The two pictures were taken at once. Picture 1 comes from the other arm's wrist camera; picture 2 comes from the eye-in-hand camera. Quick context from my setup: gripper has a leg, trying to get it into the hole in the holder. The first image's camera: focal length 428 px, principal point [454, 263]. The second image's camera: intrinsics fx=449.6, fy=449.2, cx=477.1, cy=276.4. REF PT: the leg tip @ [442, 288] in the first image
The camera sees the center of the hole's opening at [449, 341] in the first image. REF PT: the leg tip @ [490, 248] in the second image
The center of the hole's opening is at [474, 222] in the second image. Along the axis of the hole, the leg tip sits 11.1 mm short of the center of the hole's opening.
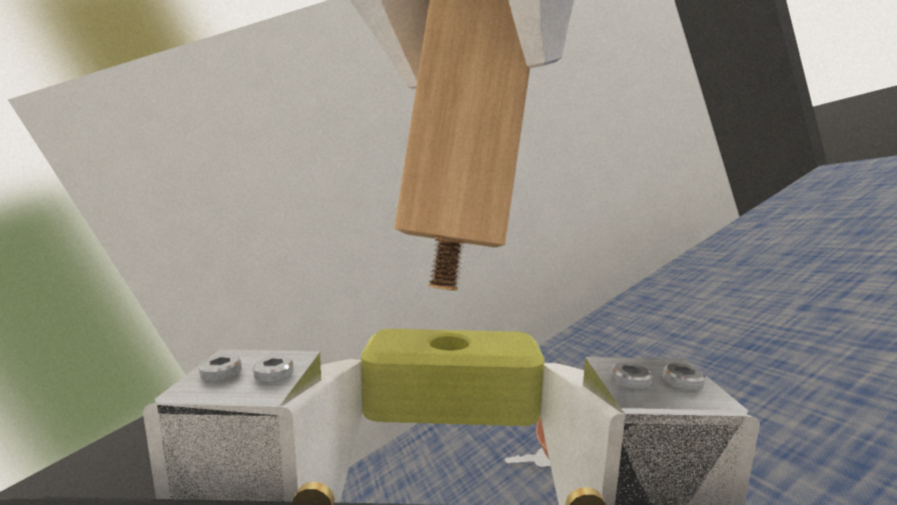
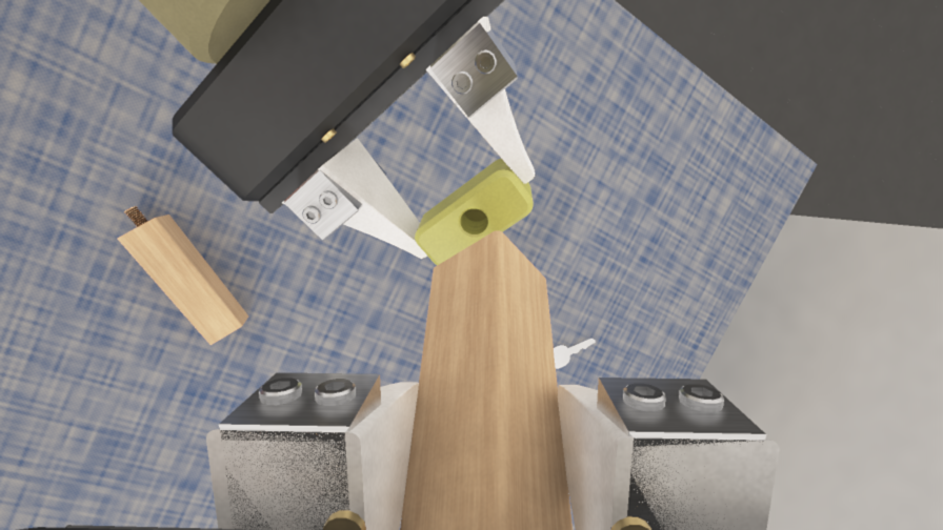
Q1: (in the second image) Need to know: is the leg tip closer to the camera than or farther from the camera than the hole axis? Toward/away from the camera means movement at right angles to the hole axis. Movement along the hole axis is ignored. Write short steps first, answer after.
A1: The second image: tip at [490, 248], hole at [474, 222]
The first image: tip at [442, 288], hole at [449, 341]
Let g be the gap along the axis, d the offset away from the second image's camera, and s the offset to the right in the second image
s ≈ 6.2 mm
In the second image it looks 7.4 mm out along the axis: 0.39 g + 0.92 d - 0.05 s = 7.4
In the first image it looks 13.0 mm out along the axis: 0.92 g + 0.27 d + 0.27 s = 13.0
Solving: g = 11.3 mm, d = 3.6 mm
So: farther
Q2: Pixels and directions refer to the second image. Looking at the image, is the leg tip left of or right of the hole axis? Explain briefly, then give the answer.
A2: Tip at [490, 248], hole at [474, 222]
Gap along the axis ≈ 11.1 mm
Pushed straight in, it lands at [491, 234]
Its miss has a component of 18.3 px right
Scale that way ≈ 2.95 px/mm
Offset = 18.3 / 2.95 = 6.2 mm
So: right
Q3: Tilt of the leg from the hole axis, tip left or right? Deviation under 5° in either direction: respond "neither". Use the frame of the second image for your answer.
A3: neither
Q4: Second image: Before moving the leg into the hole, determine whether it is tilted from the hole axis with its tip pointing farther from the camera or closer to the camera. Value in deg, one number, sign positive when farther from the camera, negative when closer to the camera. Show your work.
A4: Tip at [490, 248]
50 mm back along its center line: [489, 383]
If it were straight, that would be at [483, 347]
The difference has a component of 39.0 px farther from the camera
At about 3.33 px/mm, that's 39.0 / 3.33 = 11.7 mm
Its rear end leans asin(11.7 / 50) = 14° that way, so its tip points closer to the camera
So: -14
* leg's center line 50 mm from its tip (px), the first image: [472, 88]
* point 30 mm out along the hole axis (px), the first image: [451, 215]
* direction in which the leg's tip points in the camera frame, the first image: [-0.15, 0.99, 0.01]
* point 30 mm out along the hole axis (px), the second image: [467, 264]
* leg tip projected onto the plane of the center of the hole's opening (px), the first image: [442, 330]
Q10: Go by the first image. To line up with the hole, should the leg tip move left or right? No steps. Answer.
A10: right
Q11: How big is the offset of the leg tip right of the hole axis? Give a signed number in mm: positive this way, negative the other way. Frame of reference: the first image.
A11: -1.7
